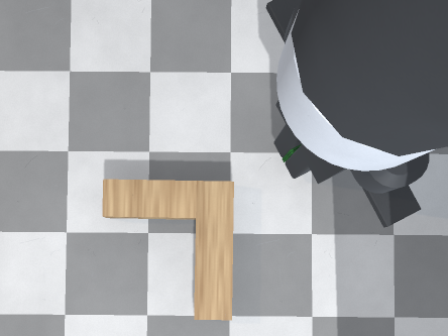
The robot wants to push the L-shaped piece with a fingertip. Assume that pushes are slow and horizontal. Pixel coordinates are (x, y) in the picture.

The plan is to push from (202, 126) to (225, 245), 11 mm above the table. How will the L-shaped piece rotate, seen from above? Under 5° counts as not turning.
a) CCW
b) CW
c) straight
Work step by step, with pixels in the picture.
In the picture, it goes mostly down.
The center of mass is at (188, 229).
The push's line passes right of the center of mass.
Pushing down, right of the center of mass, turns it clockwise.
Answer: b
